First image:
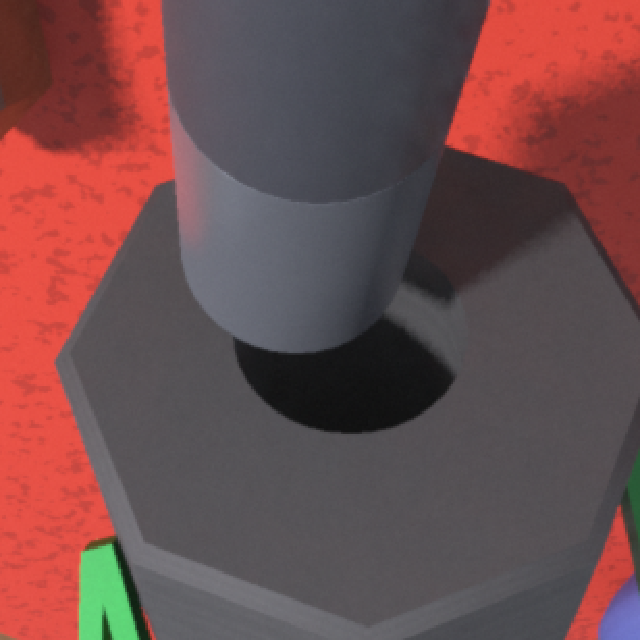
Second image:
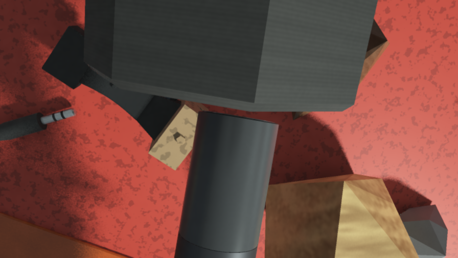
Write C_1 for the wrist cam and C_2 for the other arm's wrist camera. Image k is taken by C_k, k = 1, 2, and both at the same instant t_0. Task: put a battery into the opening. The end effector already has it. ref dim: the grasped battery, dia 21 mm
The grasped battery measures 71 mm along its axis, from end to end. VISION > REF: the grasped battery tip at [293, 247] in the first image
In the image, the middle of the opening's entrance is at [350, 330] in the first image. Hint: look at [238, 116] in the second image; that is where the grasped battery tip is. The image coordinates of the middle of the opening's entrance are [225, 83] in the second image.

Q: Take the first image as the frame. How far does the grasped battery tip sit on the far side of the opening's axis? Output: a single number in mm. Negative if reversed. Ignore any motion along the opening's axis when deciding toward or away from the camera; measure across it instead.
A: 3.7
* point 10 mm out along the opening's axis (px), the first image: [351, 271]
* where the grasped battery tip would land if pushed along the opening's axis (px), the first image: [296, 299]
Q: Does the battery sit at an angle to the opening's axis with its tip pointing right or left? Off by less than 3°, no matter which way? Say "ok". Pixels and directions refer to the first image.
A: left
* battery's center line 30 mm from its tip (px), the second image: [219, 229]
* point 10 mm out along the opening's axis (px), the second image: [220, 123]
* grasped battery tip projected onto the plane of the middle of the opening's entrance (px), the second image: [243, 83]
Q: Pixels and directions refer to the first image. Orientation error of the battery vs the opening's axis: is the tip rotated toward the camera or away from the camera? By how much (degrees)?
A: away, 12°
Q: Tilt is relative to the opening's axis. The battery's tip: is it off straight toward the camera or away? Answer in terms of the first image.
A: Away, by 12°.
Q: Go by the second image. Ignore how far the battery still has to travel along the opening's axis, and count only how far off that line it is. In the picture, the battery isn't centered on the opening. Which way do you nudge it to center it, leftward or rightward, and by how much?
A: Leftward, 4.4 mm
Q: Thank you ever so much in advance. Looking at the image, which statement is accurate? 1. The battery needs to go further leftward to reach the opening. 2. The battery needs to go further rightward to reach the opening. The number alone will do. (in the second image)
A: 1
